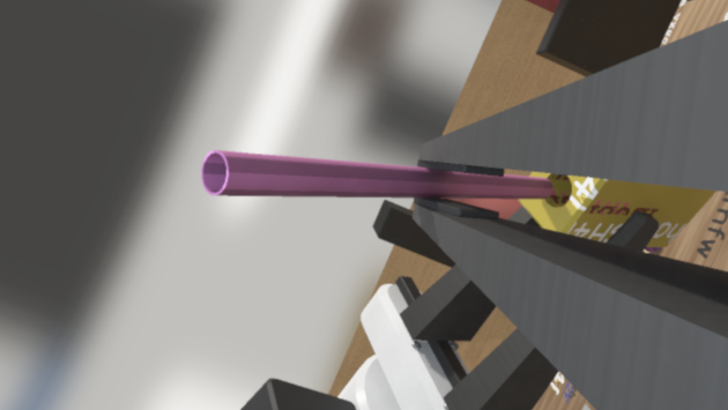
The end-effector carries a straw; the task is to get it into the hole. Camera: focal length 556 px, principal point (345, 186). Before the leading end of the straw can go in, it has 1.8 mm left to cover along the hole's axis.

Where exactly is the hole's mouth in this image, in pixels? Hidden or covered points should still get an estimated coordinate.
(557, 189)

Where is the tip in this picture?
(542, 188)

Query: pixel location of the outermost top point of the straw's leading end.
(543, 177)

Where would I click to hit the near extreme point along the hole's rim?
(572, 190)

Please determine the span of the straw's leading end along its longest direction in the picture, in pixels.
22

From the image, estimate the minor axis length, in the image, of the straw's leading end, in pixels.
21

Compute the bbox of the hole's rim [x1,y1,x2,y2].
[543, 171, 572, 207]

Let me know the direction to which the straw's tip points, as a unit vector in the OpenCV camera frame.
[0.66, 0.02, 0.75]

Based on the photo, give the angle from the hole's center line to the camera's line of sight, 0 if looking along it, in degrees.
41

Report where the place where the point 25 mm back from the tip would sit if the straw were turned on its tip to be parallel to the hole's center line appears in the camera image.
(491, 184)

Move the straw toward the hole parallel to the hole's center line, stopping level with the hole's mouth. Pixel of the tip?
(545, 188)

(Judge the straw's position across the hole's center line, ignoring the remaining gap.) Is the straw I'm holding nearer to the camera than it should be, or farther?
It's farther than it should be.

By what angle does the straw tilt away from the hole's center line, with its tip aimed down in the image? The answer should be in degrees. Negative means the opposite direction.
-1

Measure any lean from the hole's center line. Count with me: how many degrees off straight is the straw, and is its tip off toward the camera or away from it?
20 degrees, away from the camera.

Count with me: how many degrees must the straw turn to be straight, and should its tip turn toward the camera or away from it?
20 degrees, toward the camera.
